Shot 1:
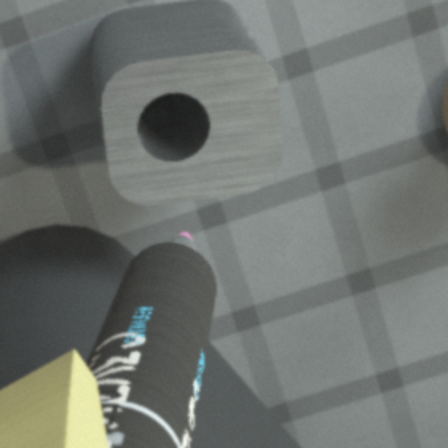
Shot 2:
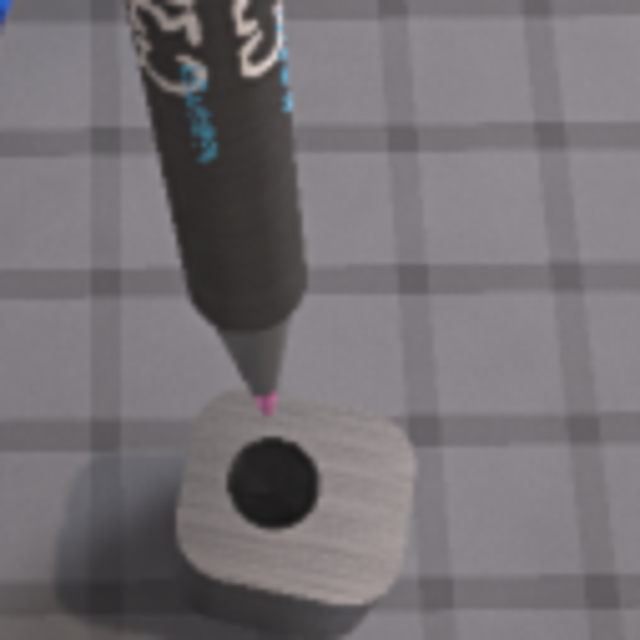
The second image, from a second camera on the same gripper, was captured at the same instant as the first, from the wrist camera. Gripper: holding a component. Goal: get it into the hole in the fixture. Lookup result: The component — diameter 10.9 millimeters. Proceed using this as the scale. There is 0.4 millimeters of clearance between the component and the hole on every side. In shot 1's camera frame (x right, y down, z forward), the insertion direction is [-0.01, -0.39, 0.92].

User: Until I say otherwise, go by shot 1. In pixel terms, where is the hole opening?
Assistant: (173, 127)
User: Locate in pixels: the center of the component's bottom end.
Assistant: (185, 235)
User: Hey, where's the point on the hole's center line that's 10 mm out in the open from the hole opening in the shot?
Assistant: (181, 149)
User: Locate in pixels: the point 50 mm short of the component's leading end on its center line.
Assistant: (149, 356)
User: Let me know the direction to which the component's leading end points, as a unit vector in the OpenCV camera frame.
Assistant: [0.18, -0.23, 0.96]
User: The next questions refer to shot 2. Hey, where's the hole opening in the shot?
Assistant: (273, 483)
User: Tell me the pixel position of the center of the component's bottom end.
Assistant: (268, 412)
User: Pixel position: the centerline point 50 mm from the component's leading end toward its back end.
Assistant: (220, 111)
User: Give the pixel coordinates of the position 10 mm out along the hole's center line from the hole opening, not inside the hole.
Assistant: (279, 464)
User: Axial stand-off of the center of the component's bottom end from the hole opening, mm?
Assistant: 37.9 mm
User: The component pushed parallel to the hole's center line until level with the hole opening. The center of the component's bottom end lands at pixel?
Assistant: (248, 492)
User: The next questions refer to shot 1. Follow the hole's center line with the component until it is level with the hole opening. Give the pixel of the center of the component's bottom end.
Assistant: (157, 140)
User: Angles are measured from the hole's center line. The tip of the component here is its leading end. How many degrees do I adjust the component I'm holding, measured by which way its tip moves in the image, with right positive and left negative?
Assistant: -8°
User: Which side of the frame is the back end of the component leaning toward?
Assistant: Left
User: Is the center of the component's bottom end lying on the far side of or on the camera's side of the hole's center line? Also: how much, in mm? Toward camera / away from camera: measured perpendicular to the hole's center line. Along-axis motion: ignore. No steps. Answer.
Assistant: far side, 1.1 mm
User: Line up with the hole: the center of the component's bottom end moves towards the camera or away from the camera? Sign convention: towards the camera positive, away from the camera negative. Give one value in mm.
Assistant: 1.1
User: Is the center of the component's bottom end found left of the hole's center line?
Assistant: yes
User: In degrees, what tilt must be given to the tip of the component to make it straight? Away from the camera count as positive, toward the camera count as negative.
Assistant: -13°
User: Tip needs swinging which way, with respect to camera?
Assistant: Toward the camera.
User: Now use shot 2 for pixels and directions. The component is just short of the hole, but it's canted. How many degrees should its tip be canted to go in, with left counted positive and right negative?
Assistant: +7°
